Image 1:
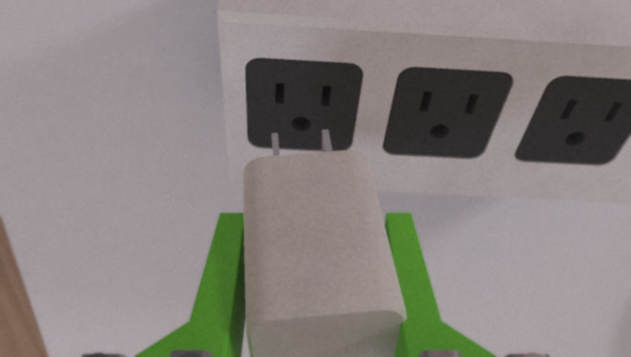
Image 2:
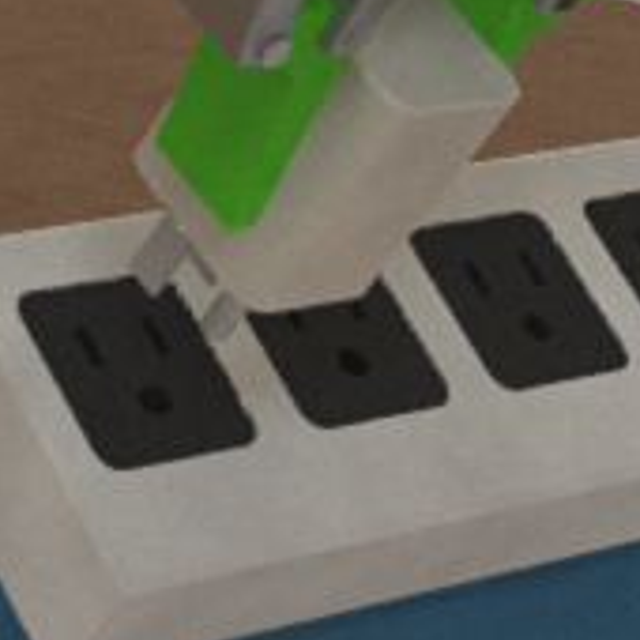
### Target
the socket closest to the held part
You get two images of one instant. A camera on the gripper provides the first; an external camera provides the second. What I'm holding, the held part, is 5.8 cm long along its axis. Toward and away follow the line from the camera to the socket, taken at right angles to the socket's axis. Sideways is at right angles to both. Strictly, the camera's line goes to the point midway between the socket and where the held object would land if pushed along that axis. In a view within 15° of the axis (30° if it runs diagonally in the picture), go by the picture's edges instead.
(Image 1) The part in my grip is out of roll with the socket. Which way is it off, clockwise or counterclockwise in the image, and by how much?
Counterclockwise, by 4°.

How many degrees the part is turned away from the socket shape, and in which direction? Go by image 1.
4° counterclockwise

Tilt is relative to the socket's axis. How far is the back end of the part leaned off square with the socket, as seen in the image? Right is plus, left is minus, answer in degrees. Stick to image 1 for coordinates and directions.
6°

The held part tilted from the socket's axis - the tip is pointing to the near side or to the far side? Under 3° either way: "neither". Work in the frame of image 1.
Far side

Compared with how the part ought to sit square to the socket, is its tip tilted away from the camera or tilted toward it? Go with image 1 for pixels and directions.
Away from the camera
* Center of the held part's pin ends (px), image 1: [300, 154]
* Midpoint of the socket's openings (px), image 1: [302, 108]
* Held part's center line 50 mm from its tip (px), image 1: [322, 323]
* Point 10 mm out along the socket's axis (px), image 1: [301, 133]
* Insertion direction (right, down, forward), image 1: [0.01, -0.75, 0.66]
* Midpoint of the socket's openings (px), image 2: [137, 368]
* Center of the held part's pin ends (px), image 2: [190, 302]
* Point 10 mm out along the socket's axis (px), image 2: [166, 330]
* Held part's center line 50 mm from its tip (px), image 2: [368, 62]
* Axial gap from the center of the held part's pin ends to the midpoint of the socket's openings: 17.5 mm
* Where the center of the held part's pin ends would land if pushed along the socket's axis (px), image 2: [138, 370]
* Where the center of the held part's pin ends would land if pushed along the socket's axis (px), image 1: [302, 109]
